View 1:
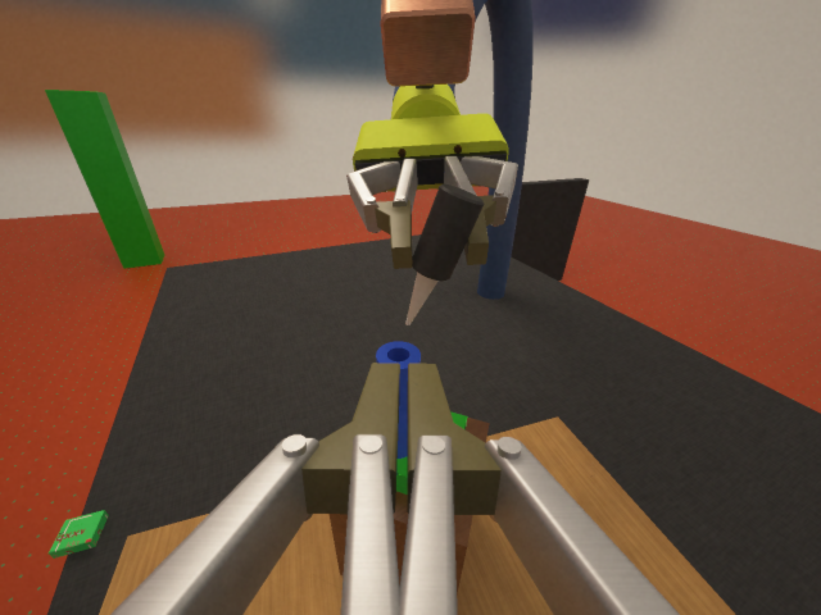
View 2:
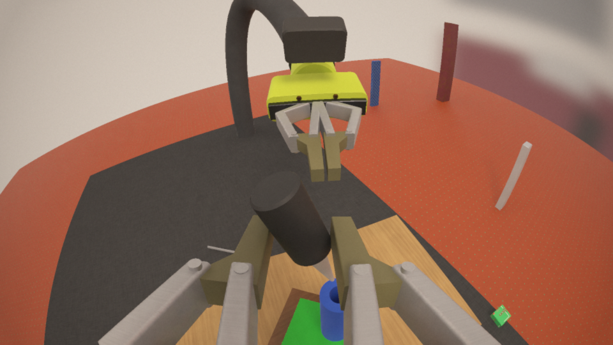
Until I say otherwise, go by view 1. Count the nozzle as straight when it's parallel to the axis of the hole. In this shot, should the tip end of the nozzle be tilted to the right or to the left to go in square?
It should be tilted to the right.
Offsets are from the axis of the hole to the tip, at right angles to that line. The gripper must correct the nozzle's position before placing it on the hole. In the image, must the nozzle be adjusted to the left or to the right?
To the left
